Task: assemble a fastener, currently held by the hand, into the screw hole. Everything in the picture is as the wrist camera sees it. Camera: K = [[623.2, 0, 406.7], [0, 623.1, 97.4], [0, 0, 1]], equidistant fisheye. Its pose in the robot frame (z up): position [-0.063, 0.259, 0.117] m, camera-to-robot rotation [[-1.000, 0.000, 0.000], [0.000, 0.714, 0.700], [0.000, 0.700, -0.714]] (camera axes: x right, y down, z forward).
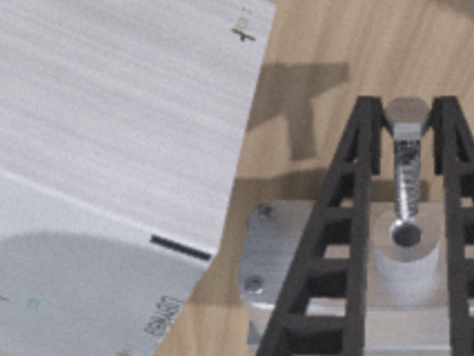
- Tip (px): (406, 211)
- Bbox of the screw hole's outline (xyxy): [391, 221, 420, 245]
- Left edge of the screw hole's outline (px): (391, 233)
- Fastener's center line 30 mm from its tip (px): (407, 122)
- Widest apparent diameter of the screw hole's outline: 29 px
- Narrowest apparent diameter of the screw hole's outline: 24 px
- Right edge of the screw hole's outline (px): (420, 233)
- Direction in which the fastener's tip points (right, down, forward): [-0.01, 0.74, 0.67]
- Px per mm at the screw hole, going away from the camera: 3.3
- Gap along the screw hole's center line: 7.8 mm
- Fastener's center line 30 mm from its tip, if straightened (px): (406, 127)
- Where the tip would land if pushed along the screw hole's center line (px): (406, 229)
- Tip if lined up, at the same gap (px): (406, 215)
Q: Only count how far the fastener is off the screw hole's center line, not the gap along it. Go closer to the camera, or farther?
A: Closer.
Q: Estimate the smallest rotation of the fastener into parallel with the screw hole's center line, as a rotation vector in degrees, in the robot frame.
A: [-3, 0, 0]
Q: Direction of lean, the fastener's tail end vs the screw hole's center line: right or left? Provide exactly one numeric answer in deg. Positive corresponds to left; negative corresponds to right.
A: 0
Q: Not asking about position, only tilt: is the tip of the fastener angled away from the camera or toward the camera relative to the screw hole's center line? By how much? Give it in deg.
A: Toward, 3 deg
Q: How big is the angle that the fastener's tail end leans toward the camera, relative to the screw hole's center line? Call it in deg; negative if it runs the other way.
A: -3
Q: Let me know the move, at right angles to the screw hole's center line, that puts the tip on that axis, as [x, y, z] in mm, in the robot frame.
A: [0.1, 0.0, 1.2]
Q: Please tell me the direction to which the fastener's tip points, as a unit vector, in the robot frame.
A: [0.01, 1.00, 0.04]
